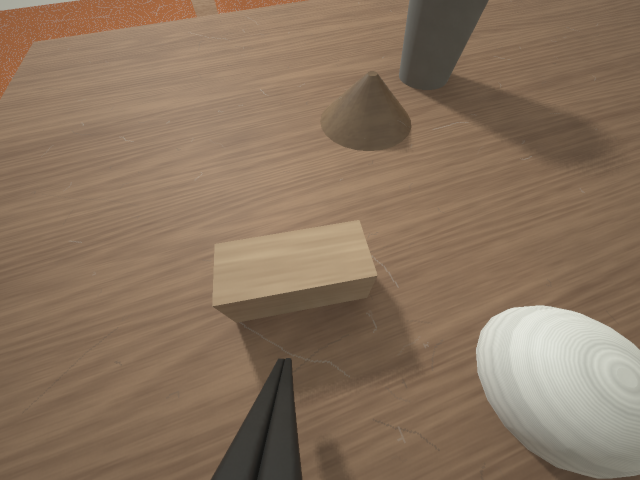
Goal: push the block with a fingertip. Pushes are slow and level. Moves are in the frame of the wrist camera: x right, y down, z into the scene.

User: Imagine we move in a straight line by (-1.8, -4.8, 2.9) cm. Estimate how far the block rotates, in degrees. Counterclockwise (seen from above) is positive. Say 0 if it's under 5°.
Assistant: -49

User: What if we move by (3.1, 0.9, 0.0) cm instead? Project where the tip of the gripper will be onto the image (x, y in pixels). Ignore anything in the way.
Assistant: (368, 391)

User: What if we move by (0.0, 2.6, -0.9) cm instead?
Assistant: (282, 459)

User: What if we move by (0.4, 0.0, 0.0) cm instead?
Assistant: (297, 368)
